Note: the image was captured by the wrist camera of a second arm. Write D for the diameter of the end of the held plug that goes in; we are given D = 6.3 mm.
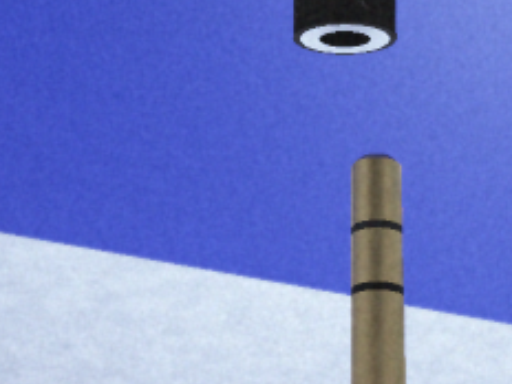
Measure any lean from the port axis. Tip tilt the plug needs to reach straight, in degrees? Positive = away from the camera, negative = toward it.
-10°

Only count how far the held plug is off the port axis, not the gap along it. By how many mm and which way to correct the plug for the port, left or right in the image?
4.0 mm left

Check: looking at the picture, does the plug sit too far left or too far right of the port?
Too far right

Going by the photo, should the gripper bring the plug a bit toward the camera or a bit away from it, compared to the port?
A bit toward the camera, 3.0 mm.
